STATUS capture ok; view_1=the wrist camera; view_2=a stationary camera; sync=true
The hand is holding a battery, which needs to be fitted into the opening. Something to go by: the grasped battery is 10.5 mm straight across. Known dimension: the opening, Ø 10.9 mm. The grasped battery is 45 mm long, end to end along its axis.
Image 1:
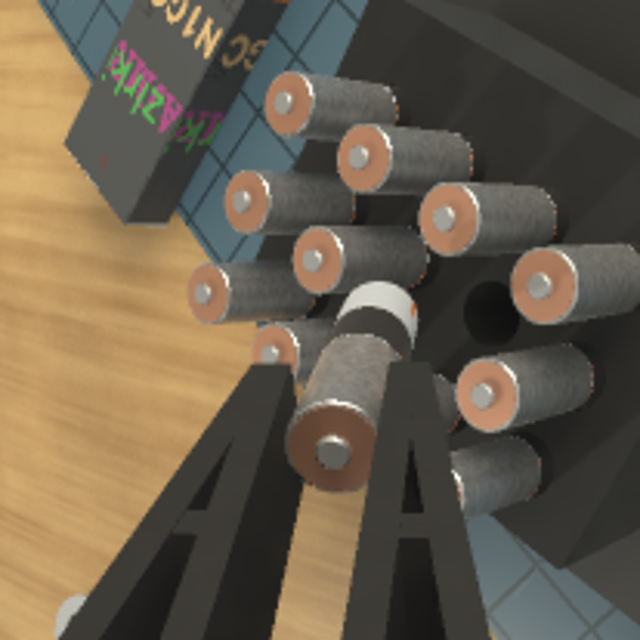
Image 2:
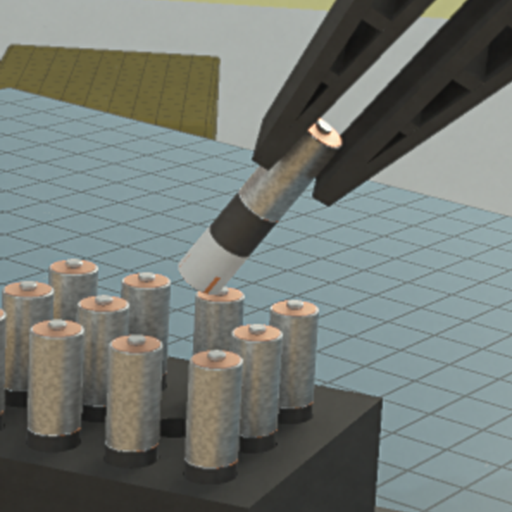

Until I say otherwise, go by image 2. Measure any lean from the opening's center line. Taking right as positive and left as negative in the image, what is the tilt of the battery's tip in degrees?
-32°

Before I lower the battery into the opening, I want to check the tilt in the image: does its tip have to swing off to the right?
Yes

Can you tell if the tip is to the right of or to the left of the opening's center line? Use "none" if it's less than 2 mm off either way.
Right

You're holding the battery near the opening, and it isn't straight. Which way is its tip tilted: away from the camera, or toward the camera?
away

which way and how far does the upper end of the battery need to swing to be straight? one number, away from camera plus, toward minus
+14°

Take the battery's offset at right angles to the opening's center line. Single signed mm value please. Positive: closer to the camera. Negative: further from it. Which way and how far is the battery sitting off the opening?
-2.0

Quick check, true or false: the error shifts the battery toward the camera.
False
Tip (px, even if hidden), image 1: [380, 317]
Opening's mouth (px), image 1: [491, 313]
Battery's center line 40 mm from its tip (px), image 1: [339, 434]
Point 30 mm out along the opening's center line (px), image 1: [375, 327]
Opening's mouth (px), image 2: [174, 427]
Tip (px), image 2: [198, 278]
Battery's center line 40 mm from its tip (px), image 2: [310, 144]
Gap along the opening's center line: 33.5 mm
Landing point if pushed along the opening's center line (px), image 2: [191, 424]
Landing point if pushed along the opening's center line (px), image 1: [509, 303]

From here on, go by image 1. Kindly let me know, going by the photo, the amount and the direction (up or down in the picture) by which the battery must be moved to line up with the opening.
Down, 1.3 mm

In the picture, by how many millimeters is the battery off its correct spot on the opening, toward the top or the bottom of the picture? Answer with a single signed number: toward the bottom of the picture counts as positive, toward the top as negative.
-1.3 mm
